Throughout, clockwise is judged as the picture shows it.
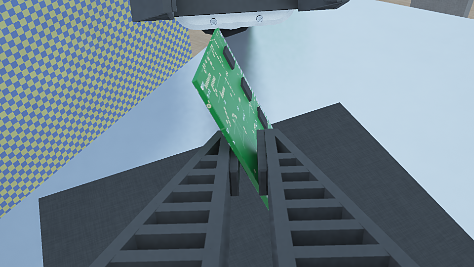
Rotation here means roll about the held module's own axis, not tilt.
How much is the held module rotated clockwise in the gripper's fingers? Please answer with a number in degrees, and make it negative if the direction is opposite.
-26
